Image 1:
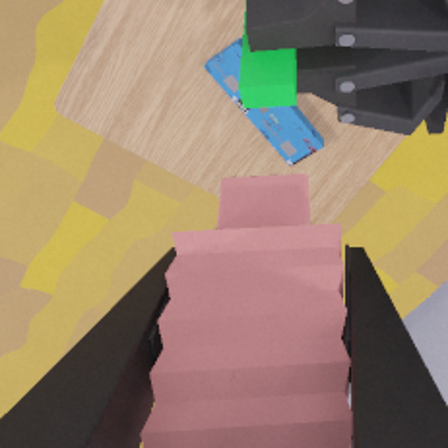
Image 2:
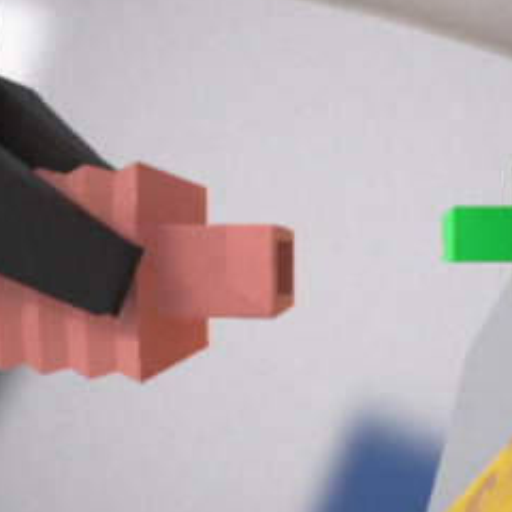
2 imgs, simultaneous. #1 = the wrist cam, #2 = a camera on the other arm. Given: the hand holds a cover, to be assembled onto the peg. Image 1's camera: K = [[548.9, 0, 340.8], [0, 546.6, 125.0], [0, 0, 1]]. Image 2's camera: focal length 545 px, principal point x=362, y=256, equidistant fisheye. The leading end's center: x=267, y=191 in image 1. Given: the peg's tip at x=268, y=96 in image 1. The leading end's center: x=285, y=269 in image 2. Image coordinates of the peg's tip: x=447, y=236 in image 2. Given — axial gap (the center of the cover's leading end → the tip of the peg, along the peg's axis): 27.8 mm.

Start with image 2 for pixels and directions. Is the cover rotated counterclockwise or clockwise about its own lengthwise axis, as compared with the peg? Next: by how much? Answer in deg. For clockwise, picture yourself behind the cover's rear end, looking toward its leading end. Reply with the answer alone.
2° clockwise
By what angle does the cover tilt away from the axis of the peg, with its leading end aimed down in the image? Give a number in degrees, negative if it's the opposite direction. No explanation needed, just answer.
0
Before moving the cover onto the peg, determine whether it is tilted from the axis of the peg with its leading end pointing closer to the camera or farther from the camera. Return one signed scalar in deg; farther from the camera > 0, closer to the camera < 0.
0
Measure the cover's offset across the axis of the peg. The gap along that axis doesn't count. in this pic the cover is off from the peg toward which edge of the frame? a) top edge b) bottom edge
b
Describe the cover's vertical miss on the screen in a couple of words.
Too far down
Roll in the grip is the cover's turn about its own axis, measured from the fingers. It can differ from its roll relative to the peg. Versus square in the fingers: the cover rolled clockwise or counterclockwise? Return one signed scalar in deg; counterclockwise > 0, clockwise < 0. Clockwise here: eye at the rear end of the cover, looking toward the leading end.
0
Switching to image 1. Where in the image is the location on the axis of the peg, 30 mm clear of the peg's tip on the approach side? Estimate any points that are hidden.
x=265, y=186
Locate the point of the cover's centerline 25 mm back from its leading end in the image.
x=264, y=285
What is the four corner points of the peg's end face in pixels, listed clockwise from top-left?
x=238, y=87, x=293, y=84, x=296, y=105, x=243, y=108
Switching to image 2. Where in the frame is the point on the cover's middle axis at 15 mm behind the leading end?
x=201, y=269
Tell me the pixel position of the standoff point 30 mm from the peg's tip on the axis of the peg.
x=272, y=237
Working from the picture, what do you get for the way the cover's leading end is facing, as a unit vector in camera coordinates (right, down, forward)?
[1.00, -0.01, -0.03]
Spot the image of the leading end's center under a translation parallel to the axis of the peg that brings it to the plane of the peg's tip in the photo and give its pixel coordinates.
x=447, y=268
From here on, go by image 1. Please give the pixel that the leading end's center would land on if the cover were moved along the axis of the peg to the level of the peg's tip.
x=270, y=109
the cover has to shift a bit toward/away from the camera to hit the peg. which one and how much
toward, 5 mm
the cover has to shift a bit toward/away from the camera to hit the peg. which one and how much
toward, 5 mm
